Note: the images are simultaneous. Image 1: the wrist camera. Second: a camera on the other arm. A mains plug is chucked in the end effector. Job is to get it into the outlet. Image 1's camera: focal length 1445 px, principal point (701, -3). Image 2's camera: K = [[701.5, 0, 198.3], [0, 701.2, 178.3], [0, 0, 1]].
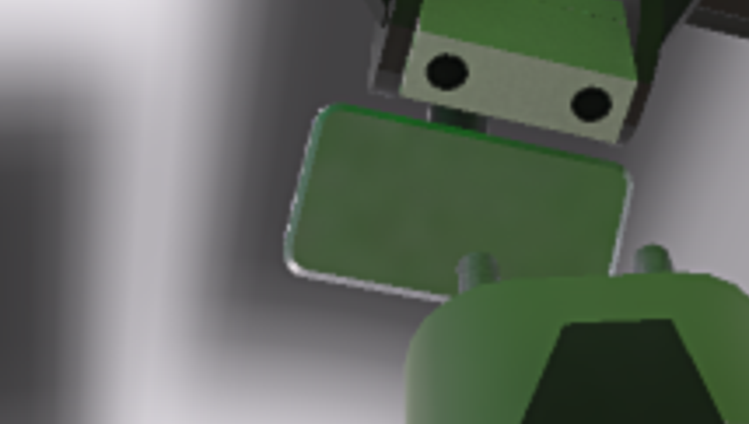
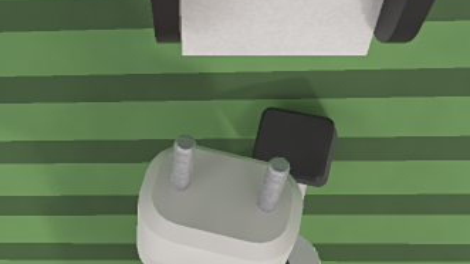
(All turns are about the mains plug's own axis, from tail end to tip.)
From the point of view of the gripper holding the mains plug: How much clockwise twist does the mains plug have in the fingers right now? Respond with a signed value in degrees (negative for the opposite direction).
6
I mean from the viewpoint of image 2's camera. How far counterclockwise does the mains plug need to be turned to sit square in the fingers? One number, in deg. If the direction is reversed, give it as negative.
-6
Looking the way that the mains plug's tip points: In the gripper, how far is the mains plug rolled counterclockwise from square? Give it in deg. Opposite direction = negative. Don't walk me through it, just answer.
-6
